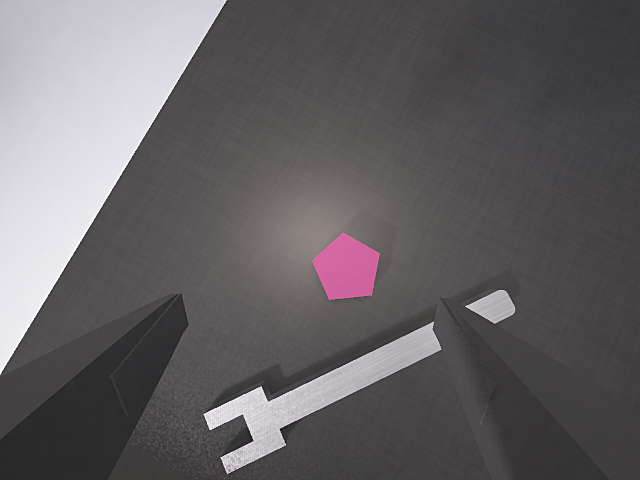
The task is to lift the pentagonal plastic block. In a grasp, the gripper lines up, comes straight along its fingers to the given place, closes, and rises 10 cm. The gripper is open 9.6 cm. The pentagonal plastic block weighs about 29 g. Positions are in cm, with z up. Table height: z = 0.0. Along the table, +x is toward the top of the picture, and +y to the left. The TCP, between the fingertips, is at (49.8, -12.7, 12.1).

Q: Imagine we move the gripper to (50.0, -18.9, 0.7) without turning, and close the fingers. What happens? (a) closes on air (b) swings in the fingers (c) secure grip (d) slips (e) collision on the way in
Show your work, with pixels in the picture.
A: Open fingertips: (335, 287) and (458, 288)
Their height above the table: 0.7 cm
Way in: a finger hits the pentagonal plastic block at (332, 299).
Answer: e

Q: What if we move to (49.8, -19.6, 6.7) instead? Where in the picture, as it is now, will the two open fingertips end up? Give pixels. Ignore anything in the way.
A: (351, 296) and (519, 299)

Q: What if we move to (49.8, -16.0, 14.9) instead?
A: (254, 322) and (594, 328)

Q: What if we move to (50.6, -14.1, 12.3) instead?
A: (221, 288) and (475, 292)

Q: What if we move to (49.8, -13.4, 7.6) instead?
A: (239, 298) and (416, 301)
